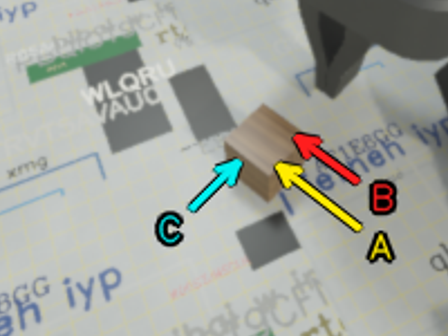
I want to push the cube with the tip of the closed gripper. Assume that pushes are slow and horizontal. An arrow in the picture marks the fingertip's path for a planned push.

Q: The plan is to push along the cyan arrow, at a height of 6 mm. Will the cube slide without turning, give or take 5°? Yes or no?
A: No
